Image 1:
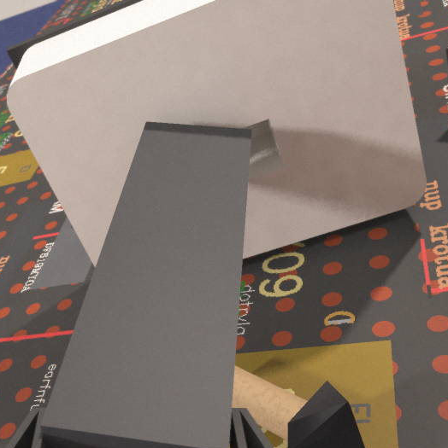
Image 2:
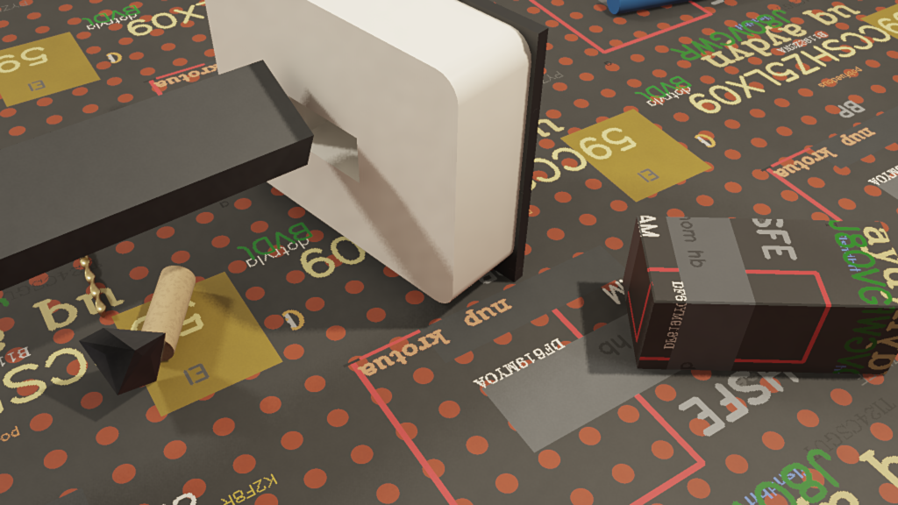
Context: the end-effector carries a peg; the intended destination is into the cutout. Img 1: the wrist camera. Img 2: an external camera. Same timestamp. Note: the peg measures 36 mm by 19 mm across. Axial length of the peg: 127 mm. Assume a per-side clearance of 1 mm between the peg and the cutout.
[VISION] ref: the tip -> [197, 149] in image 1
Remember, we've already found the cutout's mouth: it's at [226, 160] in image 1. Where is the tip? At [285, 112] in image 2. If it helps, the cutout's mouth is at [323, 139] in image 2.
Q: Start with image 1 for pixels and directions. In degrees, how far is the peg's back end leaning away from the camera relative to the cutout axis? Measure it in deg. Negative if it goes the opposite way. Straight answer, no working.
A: 1
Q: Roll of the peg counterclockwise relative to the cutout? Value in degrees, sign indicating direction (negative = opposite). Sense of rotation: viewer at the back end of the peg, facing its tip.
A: -22
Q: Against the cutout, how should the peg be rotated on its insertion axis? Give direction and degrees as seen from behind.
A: Anticlockwise 22°
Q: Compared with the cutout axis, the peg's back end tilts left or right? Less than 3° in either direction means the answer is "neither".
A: left
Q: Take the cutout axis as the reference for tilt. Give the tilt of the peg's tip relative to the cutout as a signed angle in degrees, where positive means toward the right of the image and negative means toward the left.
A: +10°
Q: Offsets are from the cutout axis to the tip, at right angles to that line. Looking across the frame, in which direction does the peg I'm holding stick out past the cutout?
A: To the left.
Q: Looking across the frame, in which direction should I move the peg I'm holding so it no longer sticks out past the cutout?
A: To the right.
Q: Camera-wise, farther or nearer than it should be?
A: Nearer
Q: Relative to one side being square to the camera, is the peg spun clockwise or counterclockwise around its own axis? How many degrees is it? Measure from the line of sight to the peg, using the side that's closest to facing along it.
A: counterclockwise, 7°
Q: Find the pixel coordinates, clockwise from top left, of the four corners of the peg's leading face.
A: [146, 121], [252, 129], [246, 177], [146, 168]
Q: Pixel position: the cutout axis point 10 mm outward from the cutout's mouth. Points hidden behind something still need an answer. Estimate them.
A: [229, 173]
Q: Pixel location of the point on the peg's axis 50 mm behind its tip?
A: [179, 235]
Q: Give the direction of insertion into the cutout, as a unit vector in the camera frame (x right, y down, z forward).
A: [0.00, -0.55, 0.83]
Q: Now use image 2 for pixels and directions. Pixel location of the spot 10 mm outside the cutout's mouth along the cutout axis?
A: [303, 150]
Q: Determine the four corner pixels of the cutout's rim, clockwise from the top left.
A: [288, 95], [356, 138], [359, 183], [293, 140]
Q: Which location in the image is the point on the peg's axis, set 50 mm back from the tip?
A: [155, 161]
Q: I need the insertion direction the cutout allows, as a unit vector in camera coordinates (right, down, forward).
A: [0.68, -0.50, 0.53]
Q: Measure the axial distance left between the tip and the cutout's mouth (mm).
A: 10.2 mm
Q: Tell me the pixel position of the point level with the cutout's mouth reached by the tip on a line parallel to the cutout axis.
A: [307, 101]
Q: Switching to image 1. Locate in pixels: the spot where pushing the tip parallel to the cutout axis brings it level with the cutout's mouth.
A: [195, 136]
